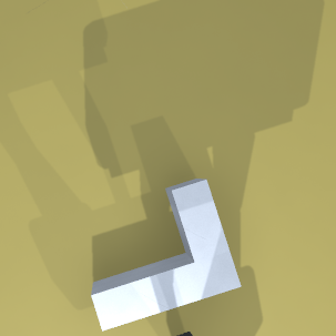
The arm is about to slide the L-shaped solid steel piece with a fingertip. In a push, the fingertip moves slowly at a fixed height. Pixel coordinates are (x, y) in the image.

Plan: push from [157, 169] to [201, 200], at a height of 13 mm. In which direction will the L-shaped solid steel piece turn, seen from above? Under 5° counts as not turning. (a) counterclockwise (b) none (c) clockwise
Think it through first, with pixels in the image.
In the image, it goes mostly right.
The center of mass is at [174, 261].
The push's line passes above the center of mass.
Pushing right, above the center of mass, turns it clockwise.
Answer: c
